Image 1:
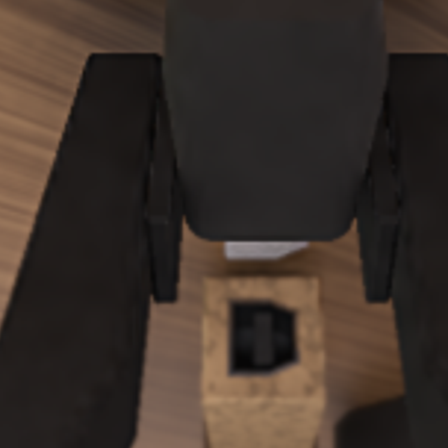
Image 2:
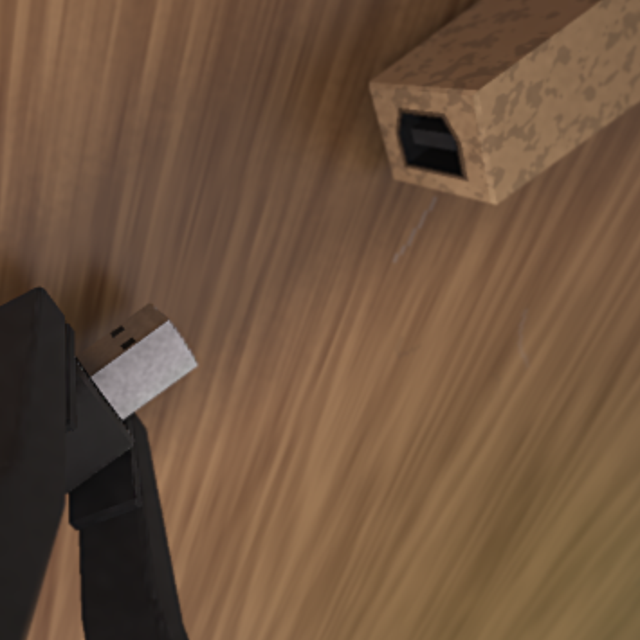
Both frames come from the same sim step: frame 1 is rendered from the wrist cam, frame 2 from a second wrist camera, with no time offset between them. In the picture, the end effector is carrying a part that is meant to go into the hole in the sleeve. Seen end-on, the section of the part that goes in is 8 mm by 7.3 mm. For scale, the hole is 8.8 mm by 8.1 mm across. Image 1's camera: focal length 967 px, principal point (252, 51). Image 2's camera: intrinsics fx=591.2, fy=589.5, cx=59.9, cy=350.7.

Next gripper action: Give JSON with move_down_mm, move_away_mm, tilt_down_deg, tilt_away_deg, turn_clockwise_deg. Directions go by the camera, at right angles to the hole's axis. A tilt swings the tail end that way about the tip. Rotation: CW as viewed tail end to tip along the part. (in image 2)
{"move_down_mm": -0.1, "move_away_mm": 0.0, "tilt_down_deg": 0, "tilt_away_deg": 0, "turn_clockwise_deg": 0}
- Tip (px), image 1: (266, 217)
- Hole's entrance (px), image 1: (263, 336)
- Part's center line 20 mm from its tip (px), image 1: (270, 113)
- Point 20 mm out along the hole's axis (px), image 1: (265, 285)
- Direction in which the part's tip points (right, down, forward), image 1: [0.00, 0.53, 0.85]
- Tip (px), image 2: (172, 330)
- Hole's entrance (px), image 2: (427, 143)
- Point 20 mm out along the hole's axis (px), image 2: (296, 239)
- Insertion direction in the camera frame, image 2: [0.80, -0.59, -0.03]
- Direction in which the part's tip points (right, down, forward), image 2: [0.81, -0.59, -0.03]
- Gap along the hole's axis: 39.2 mm
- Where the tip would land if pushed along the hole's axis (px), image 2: (428, 143)
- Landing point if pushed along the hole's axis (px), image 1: (262, 337)
